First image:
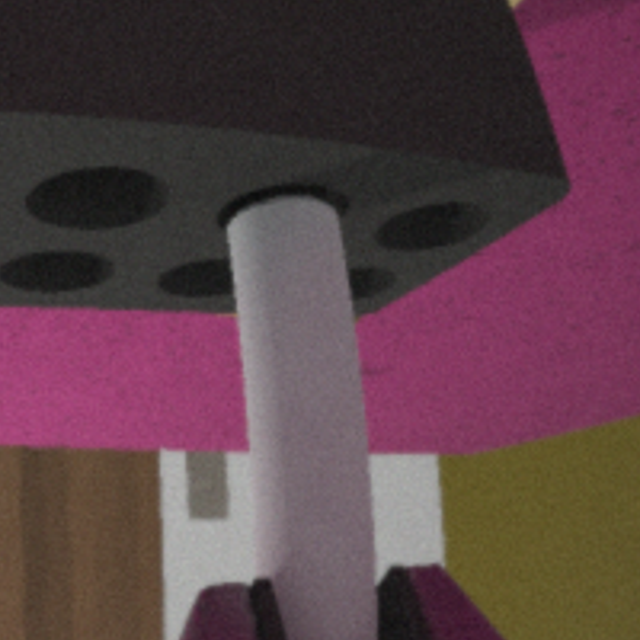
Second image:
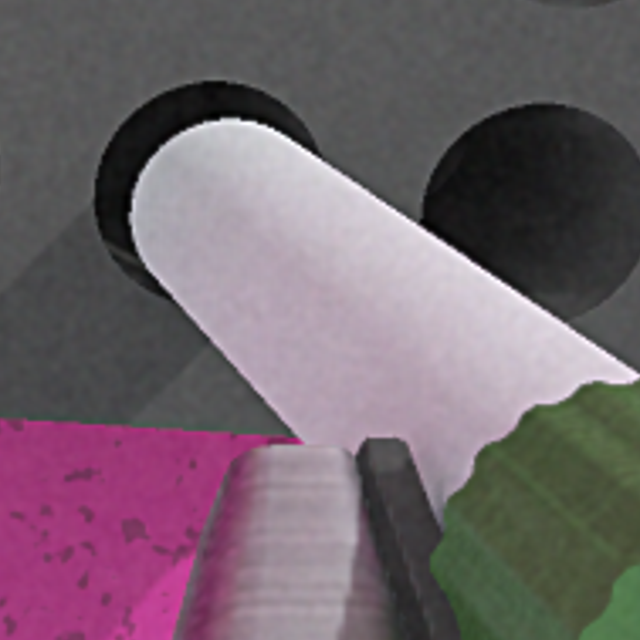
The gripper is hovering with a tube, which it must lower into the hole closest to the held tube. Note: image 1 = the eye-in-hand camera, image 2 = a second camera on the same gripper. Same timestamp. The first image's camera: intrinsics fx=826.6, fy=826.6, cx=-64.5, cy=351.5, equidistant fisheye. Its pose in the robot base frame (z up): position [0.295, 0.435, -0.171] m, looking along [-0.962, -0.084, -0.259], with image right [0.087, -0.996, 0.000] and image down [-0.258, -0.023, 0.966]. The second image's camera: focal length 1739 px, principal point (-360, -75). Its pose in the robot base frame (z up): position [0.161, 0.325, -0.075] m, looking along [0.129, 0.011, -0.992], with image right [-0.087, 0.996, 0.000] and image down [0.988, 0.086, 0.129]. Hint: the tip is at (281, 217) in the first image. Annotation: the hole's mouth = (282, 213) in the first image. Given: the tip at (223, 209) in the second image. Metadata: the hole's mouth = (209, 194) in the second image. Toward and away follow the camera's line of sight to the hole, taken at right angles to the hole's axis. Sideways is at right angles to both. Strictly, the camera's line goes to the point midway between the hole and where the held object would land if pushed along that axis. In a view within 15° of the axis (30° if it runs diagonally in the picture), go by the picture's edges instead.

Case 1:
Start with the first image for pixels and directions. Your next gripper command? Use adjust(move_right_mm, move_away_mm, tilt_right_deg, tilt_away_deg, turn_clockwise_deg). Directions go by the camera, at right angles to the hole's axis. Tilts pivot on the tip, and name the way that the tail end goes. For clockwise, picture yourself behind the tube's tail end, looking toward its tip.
adjust(0.3, 1.3, 0, 0, 0)
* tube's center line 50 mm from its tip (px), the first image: (315, 580)
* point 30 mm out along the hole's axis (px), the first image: (308, 420)
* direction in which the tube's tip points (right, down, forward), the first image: [0.00, -0.97, 0.26]
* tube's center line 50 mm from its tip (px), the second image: (519, 468)
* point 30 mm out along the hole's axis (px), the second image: (353, 319)
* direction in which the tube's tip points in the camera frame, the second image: [0.00, -0.13, 0.99]
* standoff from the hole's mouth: 1.1 mm
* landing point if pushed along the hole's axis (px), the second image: (218, 205)
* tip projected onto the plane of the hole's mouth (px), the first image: (280, 210)

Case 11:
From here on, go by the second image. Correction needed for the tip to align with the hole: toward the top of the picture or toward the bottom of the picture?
up
